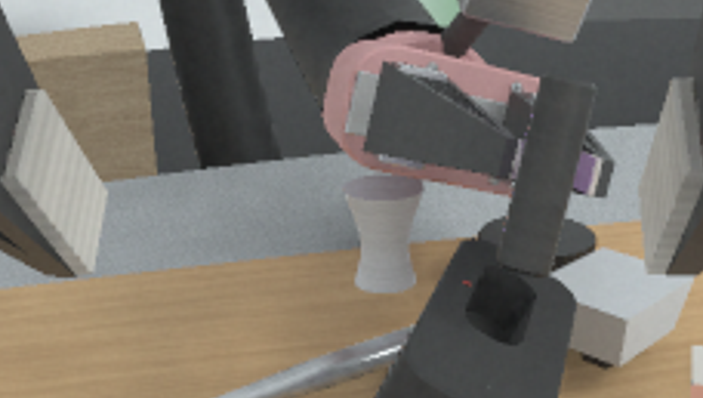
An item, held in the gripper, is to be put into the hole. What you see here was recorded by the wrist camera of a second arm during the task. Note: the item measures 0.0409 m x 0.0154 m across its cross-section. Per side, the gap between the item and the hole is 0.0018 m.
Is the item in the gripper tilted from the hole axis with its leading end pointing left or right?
right
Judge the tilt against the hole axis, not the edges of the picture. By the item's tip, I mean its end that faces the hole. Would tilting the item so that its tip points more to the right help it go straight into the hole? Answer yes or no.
no
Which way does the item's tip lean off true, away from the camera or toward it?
Toward
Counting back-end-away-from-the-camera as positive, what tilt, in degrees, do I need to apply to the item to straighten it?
-13 degrees
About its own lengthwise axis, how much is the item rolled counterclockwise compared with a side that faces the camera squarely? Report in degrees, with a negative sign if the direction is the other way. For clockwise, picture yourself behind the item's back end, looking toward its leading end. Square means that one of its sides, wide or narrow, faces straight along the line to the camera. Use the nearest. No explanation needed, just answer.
2
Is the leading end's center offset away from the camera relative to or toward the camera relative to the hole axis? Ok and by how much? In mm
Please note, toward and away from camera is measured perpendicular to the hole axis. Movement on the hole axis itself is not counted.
2.9 mm toward
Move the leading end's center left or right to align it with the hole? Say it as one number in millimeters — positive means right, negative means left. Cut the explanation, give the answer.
1.1
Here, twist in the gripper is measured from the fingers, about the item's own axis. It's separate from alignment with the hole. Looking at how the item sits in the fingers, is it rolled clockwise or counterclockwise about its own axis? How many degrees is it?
20° clockwise
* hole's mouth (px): [502, 303]
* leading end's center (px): [522, 261]
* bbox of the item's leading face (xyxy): [500, 247, 544, 277]
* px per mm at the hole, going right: 3.3
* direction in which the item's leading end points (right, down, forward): [-0.23, 0.95, 0.23]
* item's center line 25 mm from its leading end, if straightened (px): [564, 190]
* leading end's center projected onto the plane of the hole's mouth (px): [496, 305]
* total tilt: 21°
